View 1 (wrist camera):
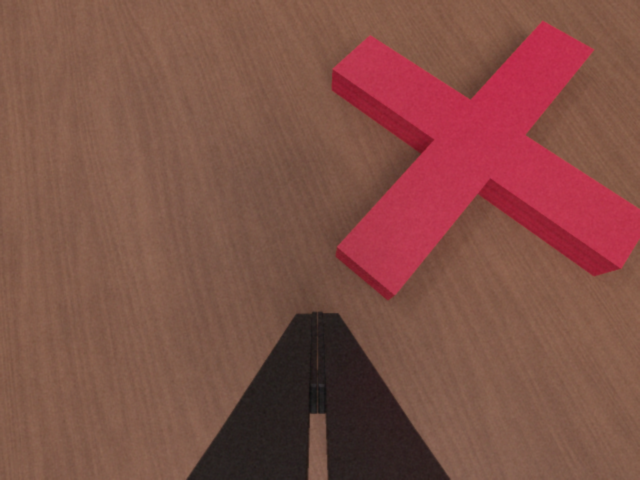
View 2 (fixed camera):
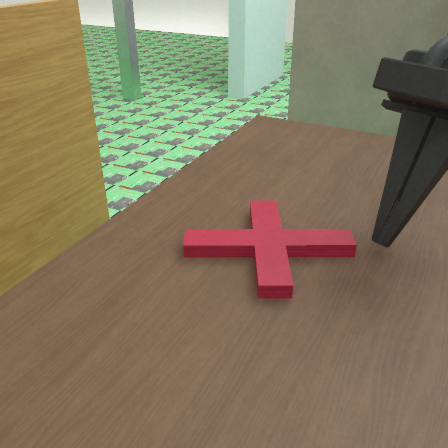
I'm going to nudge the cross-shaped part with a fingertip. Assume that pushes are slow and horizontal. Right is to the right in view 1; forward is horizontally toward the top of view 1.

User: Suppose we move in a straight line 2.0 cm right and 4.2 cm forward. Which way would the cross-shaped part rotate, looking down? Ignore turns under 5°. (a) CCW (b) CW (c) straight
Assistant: b
